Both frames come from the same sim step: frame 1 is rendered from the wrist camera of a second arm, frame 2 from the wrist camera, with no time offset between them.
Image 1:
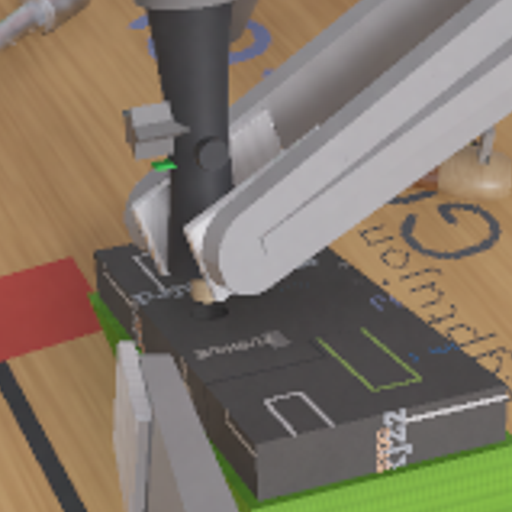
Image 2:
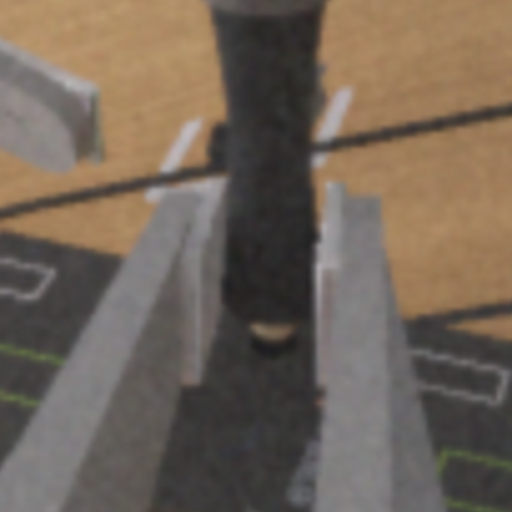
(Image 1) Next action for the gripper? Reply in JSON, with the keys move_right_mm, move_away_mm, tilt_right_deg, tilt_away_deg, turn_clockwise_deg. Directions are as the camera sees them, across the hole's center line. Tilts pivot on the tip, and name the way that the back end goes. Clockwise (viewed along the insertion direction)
{"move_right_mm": -0.1, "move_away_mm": 0.0, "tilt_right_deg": 0, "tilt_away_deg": 0, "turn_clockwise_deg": 0}
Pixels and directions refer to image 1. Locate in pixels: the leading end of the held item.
(208, 295)
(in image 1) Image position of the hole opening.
(209, 312)
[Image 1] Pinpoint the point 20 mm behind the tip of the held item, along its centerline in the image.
(200, 176)
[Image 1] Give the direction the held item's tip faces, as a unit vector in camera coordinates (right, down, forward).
[0.10, 0.90, 0.43]
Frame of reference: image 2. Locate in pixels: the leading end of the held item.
(275, 323)
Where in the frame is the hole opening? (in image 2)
(275, 341)
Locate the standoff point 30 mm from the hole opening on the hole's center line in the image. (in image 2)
(271, 140)
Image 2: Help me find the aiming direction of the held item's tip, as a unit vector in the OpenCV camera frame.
[-0.05, 0.80, 0.59]
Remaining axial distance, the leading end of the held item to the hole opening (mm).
3 mm
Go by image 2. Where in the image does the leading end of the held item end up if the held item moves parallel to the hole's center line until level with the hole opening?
(275, 341)
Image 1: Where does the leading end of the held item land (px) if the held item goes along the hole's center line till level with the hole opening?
(209, 312)
